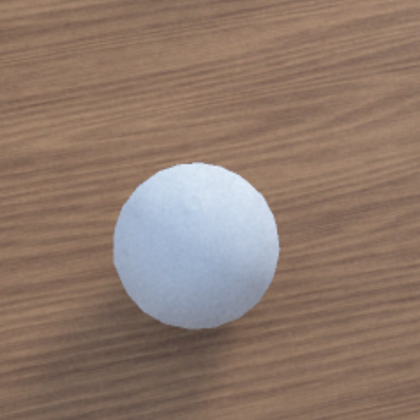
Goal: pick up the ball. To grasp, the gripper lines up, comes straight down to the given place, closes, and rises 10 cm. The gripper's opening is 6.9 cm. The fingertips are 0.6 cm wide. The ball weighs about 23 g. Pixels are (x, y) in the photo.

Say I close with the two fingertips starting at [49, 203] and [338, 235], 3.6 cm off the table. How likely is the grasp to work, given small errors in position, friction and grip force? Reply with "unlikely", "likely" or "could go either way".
unlikely
